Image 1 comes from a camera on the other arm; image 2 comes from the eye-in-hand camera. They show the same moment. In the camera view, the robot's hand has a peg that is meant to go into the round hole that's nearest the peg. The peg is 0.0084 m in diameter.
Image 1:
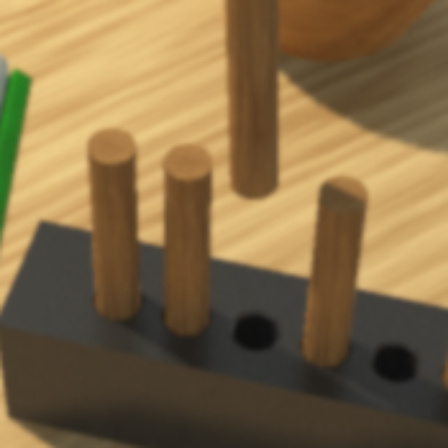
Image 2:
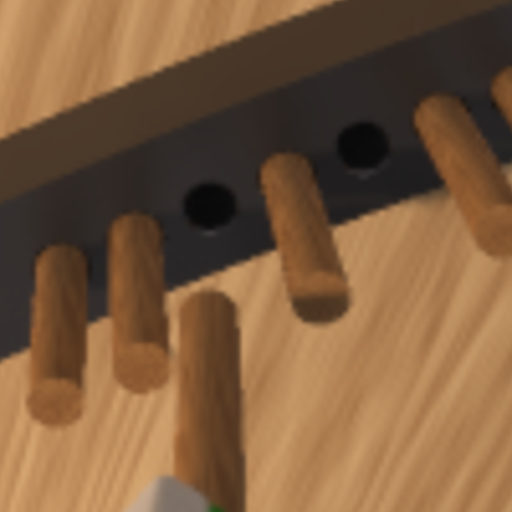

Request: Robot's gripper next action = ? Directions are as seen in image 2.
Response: Swing the peg's tail end 4° right, pivoting on its tip. Shift the peg 2.6 mm right and 1.3 mm away from the camera. Then slide it straight in.
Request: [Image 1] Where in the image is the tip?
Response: (254, 182)
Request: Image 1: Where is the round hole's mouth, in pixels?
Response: (255, 330)
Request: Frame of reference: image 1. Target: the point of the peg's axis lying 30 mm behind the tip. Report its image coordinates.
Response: (252, 46)
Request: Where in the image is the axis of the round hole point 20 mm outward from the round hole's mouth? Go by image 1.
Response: (260, 262)
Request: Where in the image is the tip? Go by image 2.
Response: (208, 315)
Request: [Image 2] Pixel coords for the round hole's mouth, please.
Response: (210, 207)
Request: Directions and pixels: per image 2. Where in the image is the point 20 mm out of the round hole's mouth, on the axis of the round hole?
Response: (219, 262)
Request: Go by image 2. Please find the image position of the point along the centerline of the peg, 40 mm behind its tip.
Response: (209, 479)
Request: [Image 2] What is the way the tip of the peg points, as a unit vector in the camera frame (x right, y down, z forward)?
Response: [0.00, -0.65, 0.76]
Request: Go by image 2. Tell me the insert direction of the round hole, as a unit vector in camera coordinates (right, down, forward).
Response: [-0.06, -0.65, 0.75]
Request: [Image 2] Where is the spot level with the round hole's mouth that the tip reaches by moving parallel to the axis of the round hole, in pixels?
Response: (193, 203)
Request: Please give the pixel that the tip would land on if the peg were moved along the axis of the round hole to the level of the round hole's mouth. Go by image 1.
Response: (247, 320)
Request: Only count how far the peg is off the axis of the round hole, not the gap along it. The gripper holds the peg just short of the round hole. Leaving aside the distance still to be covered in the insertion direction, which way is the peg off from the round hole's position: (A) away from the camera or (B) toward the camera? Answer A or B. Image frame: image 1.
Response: A
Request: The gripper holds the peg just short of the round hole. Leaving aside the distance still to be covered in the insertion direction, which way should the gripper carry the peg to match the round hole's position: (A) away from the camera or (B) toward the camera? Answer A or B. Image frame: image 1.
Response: B
